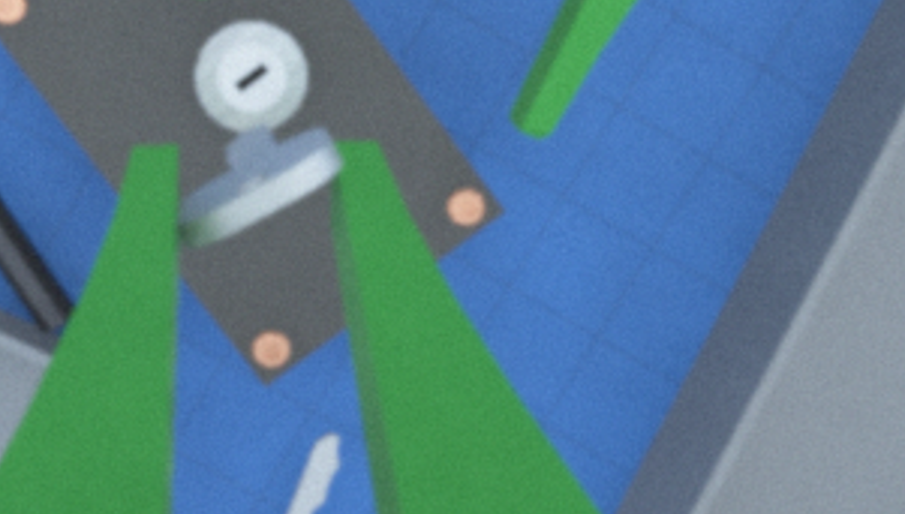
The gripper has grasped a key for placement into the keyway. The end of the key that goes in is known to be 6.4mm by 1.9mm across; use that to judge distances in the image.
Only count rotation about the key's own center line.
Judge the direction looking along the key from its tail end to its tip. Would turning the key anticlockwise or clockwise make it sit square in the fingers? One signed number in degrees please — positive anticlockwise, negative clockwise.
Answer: -28

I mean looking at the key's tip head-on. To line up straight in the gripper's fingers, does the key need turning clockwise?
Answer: no
